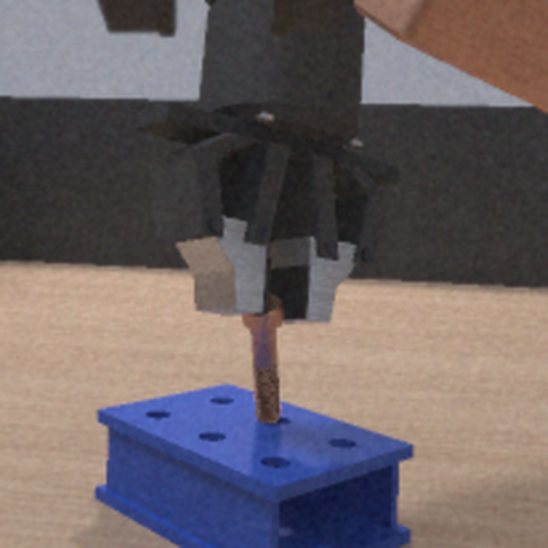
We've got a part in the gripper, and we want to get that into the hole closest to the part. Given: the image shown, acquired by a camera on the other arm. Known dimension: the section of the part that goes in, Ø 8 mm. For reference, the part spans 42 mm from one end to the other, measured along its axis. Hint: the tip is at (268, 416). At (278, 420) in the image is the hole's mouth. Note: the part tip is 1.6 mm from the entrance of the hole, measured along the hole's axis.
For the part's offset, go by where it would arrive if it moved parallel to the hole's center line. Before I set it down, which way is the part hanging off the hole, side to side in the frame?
Left
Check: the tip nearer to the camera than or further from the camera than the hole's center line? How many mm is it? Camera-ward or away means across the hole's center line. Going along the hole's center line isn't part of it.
Unclear from this view: somewhere between 10.0 mm nearer and 3.0 mm further. A closer look or another angle would help.
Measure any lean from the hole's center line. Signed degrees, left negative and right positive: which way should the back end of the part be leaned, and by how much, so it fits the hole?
+4°
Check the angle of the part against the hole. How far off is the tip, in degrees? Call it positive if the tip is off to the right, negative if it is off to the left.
+4°
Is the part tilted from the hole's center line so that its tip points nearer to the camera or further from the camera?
Further
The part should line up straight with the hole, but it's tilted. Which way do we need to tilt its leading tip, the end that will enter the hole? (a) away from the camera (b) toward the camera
b
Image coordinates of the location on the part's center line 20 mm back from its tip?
(265, 363)
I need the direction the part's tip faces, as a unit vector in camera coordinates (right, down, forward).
[0.06, 0.91, 0.41]
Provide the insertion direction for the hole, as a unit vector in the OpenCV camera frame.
[-0.03, 1.00, 0.03]
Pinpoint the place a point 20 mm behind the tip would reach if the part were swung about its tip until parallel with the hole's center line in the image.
(270, 353)
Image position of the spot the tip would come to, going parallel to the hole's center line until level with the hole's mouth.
(268, 421)
